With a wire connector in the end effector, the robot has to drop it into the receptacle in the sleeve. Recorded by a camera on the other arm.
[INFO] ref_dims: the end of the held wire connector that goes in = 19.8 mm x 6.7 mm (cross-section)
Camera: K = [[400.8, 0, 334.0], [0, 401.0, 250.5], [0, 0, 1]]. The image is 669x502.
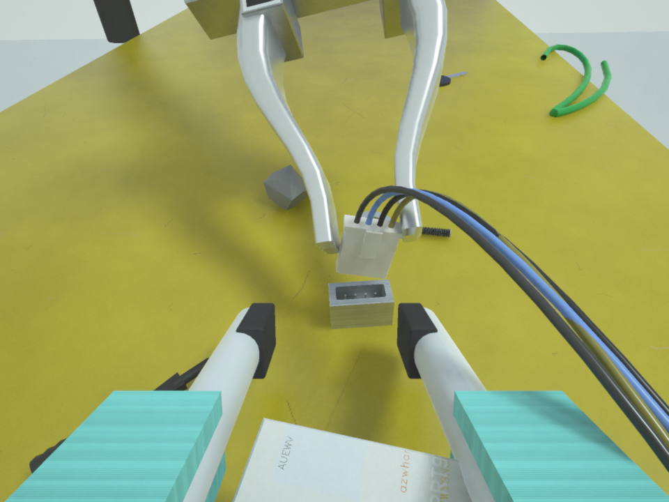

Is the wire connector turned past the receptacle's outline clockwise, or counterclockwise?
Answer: clockwise

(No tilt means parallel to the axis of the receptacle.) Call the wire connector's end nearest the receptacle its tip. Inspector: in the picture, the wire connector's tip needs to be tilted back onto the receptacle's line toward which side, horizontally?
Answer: Right
